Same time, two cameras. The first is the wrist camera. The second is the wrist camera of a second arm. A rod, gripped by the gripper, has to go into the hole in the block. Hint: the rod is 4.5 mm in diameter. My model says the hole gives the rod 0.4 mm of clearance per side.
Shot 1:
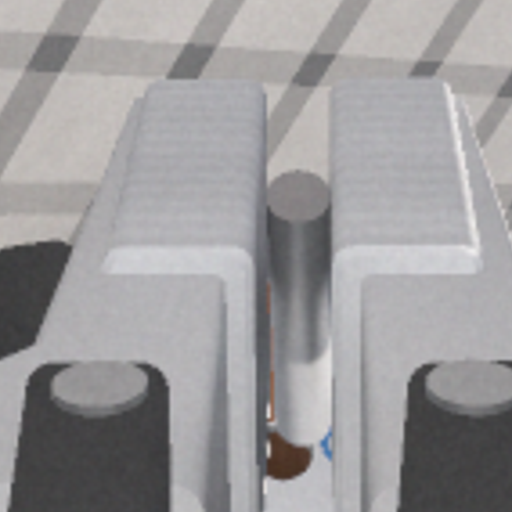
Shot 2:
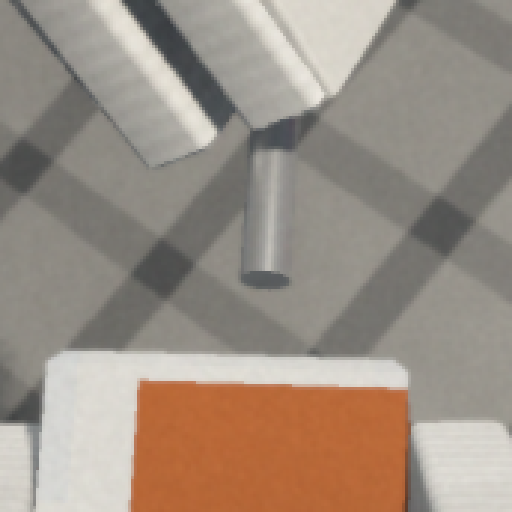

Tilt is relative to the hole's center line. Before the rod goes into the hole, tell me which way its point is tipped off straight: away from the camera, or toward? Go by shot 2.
Toward
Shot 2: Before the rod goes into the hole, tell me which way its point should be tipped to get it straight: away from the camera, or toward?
Away
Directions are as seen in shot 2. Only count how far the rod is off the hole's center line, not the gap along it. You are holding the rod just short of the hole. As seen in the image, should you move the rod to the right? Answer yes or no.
Yes
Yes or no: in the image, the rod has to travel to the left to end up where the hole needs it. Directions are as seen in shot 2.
No
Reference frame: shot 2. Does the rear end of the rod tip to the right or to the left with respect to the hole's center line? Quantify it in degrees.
right, 1°
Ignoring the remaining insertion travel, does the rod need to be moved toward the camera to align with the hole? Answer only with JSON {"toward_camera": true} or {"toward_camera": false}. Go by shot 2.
{"toward_camera": false}
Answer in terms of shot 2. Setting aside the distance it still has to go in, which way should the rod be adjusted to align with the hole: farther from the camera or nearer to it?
Farther
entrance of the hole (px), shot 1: (282, 449)
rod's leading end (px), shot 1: (303, 420)
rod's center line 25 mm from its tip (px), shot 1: (299, 233)
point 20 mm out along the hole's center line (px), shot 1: (300, 340)
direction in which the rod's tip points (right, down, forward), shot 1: [0.02, 0.72, 0.69]
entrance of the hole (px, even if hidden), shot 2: (266, 397)
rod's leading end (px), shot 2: (265, 280)
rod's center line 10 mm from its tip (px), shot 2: (271, 177)
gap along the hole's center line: 10.1 mm
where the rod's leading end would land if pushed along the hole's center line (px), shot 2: (259, 393)
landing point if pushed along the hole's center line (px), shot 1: (293, 472)
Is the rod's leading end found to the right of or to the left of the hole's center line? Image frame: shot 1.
right
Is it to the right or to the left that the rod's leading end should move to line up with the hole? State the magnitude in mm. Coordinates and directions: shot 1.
left, 1.3 mm
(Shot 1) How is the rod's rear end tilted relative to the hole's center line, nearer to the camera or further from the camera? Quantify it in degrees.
further, 5°
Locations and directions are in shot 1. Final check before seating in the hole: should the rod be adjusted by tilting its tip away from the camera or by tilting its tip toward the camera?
It should be adjusted by tilting its tip 5° away from the camera.
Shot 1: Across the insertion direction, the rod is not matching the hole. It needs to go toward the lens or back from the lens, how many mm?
Back from the lens, 1.7 mm.
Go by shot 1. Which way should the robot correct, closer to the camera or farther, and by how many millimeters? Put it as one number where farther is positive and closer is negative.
+1.7 mm
